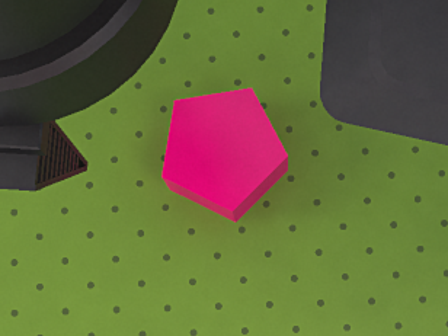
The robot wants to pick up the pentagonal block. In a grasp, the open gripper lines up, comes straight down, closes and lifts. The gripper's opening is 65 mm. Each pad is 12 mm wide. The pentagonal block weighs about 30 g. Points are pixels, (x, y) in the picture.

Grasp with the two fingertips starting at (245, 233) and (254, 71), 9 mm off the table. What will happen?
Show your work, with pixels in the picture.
Way in: clear.
The fingers overlap it by 13 mm from their tips.
Width at the pads: 47 mm
Once gripped, the pads press on it head-on.
Weight: about 30 g
Center of mass: (223, 154), 10 mm horizontally from the middle of where it's gripped
The pads can hold that.
Answer: It's held firmly, and lifts cleanly.
